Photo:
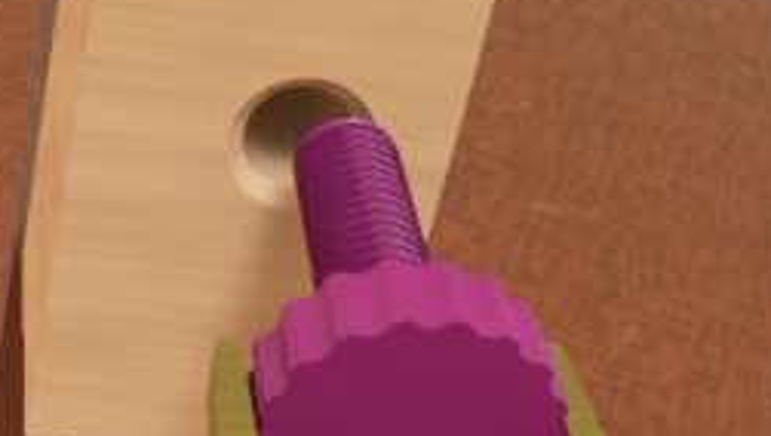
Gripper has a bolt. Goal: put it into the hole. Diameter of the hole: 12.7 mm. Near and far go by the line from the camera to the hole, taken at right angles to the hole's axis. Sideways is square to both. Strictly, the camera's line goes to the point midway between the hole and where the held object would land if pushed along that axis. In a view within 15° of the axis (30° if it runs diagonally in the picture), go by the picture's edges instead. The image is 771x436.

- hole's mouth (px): [302, 145]
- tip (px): [345, 160]
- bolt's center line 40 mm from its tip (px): [400, 405]
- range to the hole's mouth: 18.6 cm
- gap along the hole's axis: 2.5 mm
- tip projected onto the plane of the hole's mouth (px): [341, 149]

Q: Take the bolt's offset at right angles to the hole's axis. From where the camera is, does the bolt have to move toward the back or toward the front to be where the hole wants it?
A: front

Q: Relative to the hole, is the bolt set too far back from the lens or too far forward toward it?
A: Too far back from the lens, 2.0 mm.

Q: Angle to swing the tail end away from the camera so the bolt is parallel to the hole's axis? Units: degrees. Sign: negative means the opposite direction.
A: -2

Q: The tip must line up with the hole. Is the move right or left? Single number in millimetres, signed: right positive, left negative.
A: -4.0

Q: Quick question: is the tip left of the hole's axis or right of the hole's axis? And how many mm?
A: right, 4.0 mm

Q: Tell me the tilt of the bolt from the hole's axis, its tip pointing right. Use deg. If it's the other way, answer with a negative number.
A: 3
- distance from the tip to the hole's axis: 4.5 mm
